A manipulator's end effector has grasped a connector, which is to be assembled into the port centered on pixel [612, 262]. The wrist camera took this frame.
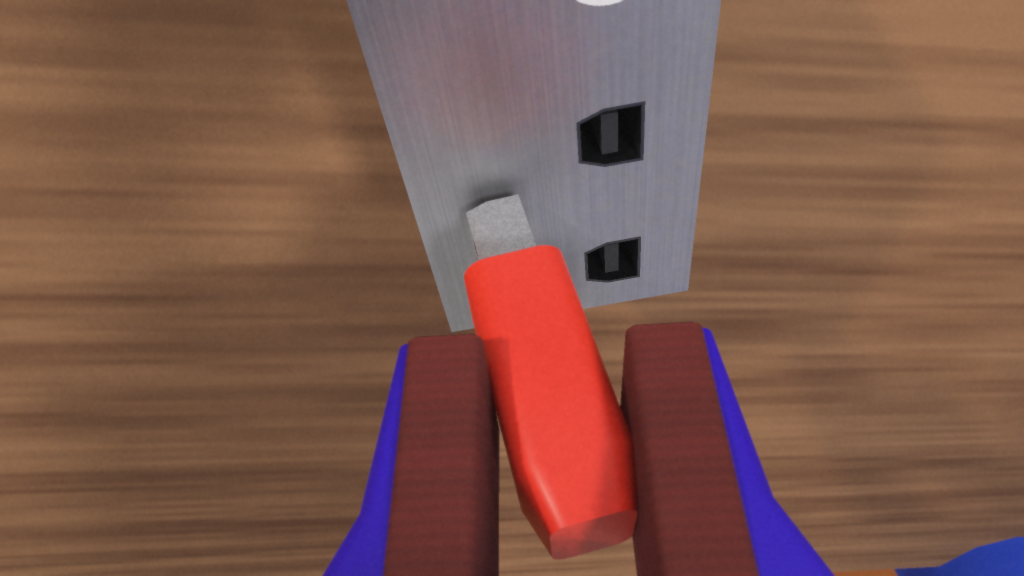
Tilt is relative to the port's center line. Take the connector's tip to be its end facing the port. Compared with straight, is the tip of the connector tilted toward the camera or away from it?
The tip is tilted 4° toward the camera.
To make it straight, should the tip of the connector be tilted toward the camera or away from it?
The tip should be tilted 4° away from the camera.
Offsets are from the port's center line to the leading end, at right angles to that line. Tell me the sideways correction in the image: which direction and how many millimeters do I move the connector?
Right, 15.4 mm
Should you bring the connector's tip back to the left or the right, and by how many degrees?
The right, 6°
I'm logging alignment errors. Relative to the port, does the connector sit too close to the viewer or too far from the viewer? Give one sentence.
It sits too close to the viewer.
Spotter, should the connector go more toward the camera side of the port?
No
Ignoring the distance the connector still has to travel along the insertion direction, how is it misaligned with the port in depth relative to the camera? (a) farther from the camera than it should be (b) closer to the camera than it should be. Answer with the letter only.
b
